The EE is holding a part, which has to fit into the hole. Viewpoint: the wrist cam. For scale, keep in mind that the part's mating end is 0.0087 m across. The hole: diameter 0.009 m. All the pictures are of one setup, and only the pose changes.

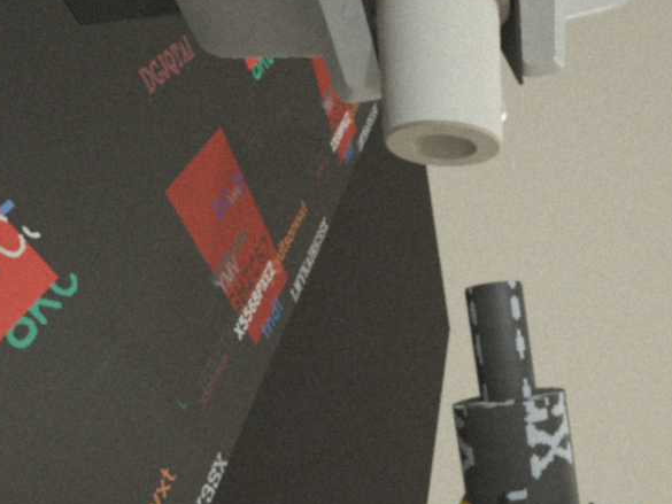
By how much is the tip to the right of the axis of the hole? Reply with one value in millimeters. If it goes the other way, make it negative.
+6.2

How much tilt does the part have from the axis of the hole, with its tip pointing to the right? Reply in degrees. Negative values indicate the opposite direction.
-6

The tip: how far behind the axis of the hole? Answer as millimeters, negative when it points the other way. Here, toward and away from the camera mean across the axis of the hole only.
+2.9

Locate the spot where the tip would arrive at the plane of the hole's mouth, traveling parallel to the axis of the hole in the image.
[488, 156]

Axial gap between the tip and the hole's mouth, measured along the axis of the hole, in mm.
18.5 mm

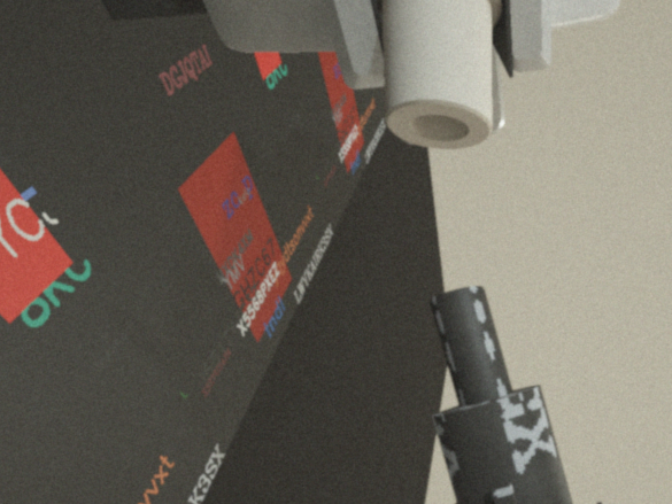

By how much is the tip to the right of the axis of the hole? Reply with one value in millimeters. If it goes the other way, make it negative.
+2.3

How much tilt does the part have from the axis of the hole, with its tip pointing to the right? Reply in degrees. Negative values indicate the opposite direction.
-15

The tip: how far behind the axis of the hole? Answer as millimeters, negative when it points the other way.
-2.0

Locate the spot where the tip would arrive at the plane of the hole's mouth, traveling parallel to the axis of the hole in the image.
[455, 124]

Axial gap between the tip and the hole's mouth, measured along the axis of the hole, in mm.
25.3 mm

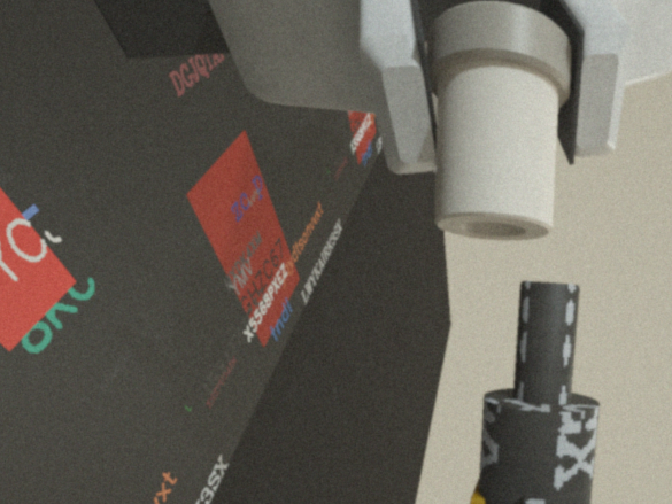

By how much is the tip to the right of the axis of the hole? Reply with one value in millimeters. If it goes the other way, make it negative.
+8.2

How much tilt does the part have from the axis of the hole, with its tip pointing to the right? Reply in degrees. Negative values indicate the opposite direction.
+1

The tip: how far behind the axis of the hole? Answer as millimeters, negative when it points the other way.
+1.6

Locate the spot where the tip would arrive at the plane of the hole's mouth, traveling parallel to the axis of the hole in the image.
[552, 235]

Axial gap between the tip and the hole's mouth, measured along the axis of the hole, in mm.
6.7 mm

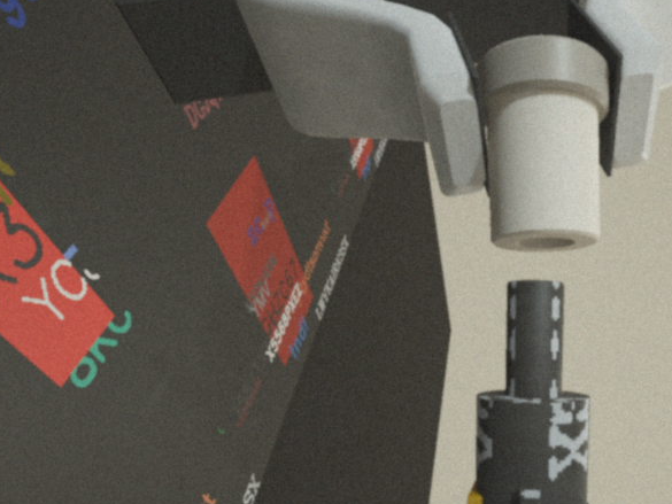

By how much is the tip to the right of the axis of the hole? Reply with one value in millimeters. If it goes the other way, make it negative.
-1.5

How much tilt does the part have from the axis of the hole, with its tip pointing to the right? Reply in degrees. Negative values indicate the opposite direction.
+3

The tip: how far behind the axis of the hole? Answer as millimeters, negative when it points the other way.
0.0

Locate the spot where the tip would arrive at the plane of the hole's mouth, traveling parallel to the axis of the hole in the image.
[534, 243]

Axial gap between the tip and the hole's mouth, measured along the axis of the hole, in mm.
5.7 mm

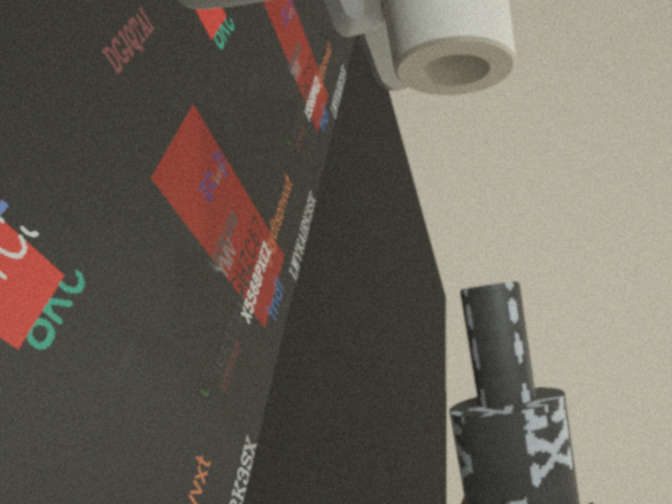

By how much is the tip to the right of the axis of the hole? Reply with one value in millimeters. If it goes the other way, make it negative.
0.0

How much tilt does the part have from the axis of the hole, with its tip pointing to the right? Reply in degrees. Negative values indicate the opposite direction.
0

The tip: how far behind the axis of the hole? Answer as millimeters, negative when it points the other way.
+0.1

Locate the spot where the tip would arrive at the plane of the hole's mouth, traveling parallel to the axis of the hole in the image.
[456, 71]

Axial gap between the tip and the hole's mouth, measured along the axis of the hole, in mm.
28.1 mm

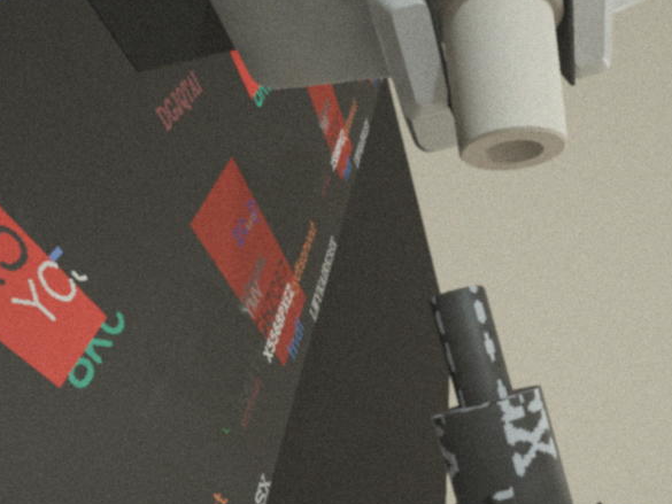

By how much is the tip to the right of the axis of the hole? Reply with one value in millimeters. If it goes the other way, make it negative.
-11.1

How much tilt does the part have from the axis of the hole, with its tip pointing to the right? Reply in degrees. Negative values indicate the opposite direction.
-8

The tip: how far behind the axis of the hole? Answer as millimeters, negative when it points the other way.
+1.0

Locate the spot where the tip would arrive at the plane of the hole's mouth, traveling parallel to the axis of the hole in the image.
[438, 162]

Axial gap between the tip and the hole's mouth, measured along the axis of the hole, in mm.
19.2 mm

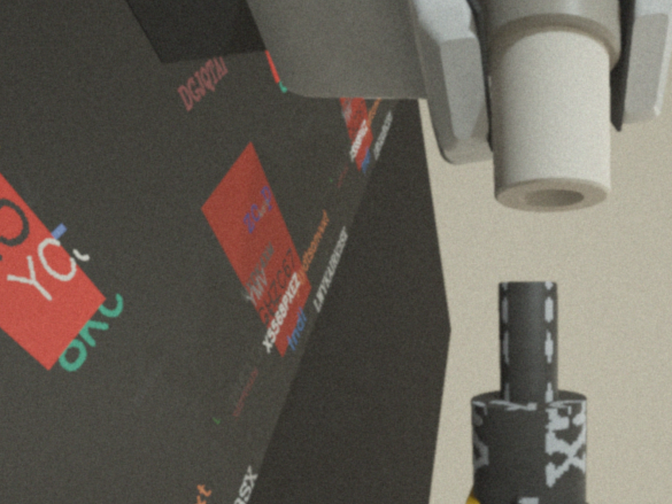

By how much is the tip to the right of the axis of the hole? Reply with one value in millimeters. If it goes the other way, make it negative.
-3.7

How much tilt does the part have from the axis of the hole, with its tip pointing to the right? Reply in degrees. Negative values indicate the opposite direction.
+1

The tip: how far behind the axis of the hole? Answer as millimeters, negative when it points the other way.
+1.4

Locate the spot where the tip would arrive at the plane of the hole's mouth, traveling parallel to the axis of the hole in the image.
[525, 202]

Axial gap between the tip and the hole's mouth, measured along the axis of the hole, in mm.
11.2 mm

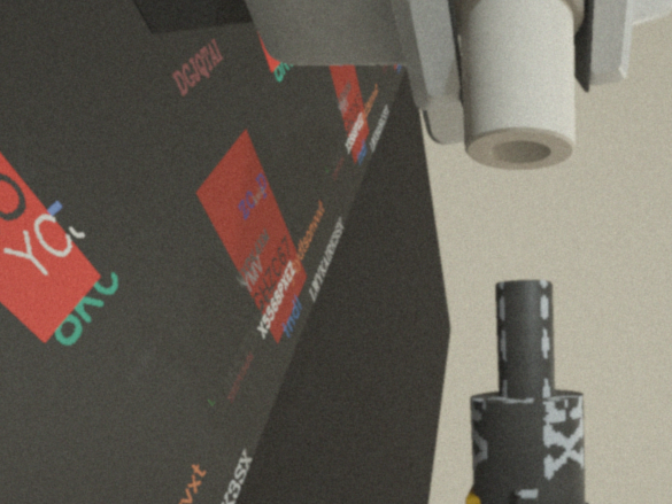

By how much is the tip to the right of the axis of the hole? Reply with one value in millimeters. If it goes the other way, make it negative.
0.0

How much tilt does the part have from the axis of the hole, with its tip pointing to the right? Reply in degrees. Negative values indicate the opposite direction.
0

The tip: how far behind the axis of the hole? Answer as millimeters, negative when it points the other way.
0.0

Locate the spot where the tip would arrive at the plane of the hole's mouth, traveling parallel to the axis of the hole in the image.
[520, 152]

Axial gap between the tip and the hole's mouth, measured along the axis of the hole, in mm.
18.7 mm
